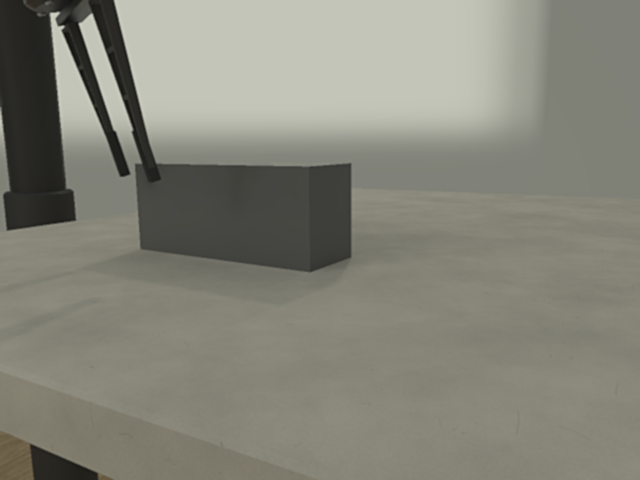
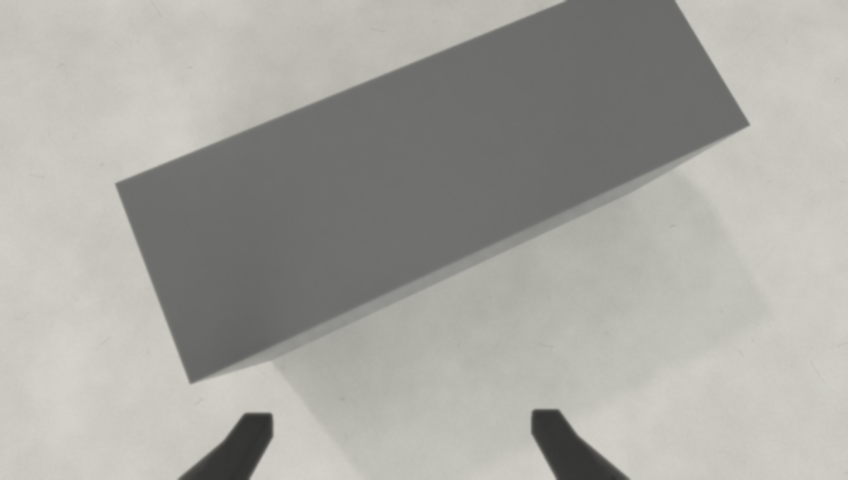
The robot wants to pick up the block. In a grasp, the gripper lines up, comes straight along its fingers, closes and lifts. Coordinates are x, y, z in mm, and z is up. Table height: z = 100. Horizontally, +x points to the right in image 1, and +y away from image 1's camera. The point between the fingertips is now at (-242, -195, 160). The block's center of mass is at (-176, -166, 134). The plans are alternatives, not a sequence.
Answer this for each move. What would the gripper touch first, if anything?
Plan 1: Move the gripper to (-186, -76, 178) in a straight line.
The block
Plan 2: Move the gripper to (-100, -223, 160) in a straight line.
The block
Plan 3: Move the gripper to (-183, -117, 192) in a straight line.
The block
